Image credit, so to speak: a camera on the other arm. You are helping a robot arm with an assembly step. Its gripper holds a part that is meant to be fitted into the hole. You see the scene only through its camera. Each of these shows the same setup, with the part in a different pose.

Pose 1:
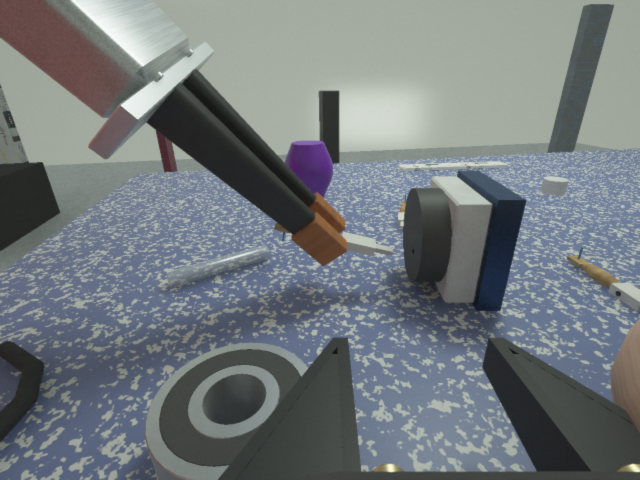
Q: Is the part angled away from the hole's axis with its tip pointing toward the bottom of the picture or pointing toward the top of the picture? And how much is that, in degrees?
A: 13° down
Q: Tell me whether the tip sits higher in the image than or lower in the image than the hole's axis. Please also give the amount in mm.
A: 0.0 mm
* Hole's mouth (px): [413, 251]

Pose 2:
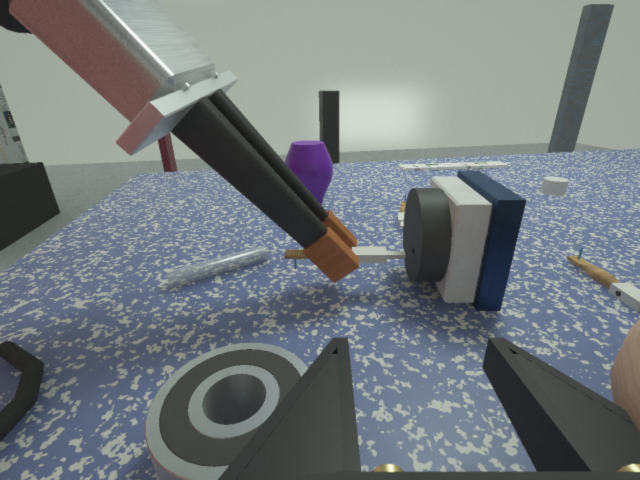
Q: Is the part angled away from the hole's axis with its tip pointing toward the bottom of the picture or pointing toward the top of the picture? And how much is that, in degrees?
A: 0°
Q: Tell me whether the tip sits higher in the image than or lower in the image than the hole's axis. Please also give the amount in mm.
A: 1.7 mm lower
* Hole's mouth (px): [413, 251]

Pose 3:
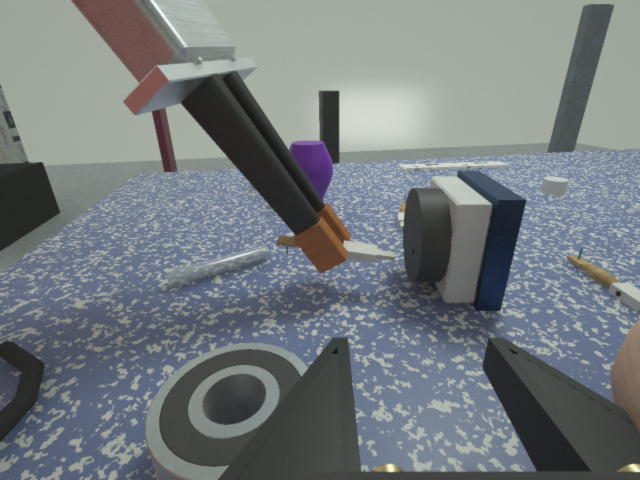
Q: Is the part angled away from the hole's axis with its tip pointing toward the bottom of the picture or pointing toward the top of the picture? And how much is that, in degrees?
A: 8° down
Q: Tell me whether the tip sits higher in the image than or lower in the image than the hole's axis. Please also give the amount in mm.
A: 2.6 mm lower
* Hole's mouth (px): [413, 251]

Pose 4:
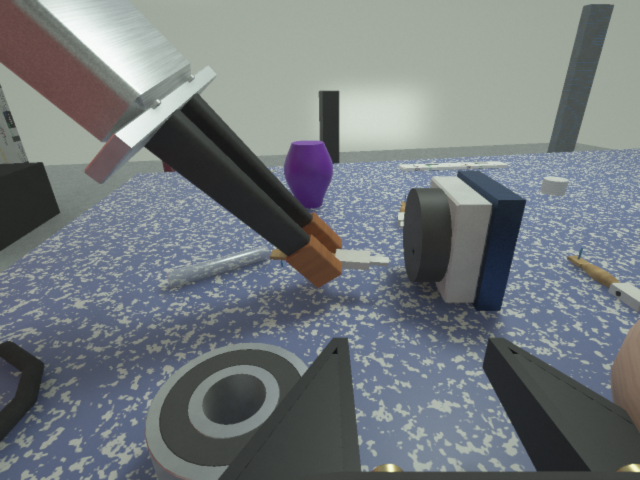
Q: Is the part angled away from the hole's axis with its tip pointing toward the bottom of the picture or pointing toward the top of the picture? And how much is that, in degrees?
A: 3° down
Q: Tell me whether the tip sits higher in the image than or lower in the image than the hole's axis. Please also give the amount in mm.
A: 5.2 mm lower
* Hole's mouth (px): [413, 251]

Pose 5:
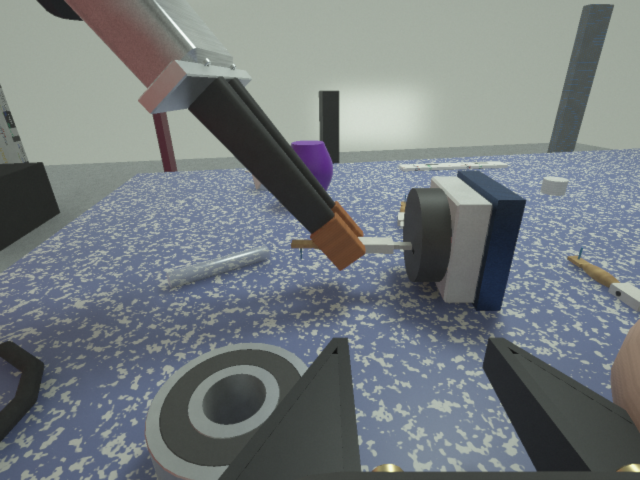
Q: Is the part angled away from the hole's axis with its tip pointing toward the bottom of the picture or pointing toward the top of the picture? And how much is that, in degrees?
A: 1° down
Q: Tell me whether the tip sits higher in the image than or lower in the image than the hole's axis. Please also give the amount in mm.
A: 3.0 mm higher
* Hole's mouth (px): [413, 251]

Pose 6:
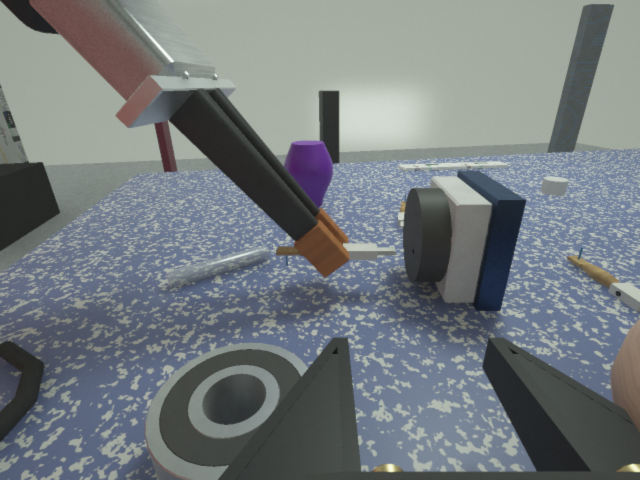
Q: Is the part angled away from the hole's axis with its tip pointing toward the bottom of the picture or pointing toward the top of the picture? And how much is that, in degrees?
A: 0°
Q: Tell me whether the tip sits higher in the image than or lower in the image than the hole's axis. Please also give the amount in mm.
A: 0.0 mm
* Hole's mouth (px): [413, 251]

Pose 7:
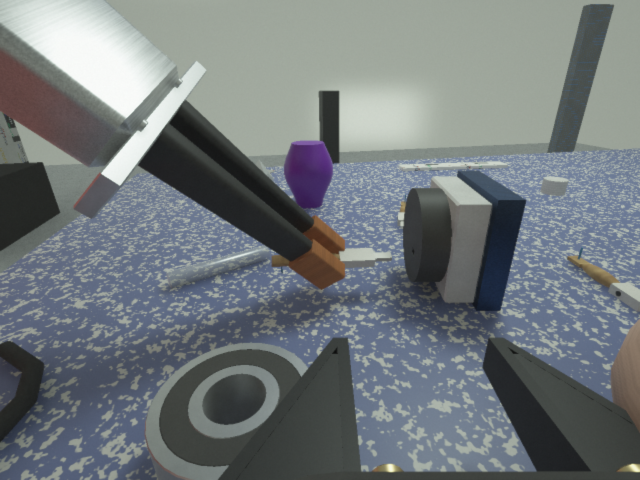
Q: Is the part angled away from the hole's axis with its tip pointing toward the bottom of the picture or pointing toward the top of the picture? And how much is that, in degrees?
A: 2° up
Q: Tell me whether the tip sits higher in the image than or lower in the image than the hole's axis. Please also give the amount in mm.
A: 2.6 mm lower
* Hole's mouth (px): [413, 251]

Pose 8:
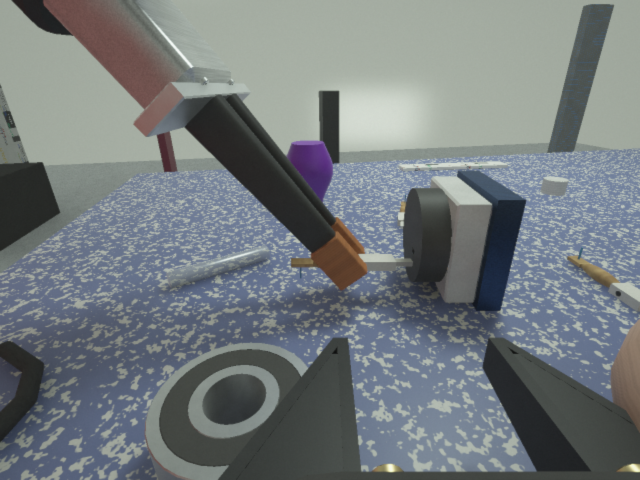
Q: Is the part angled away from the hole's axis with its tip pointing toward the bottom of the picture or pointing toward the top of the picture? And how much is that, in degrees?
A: 0°
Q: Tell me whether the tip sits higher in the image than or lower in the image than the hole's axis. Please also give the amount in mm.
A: 5.4 mm lower
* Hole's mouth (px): [413, 251]
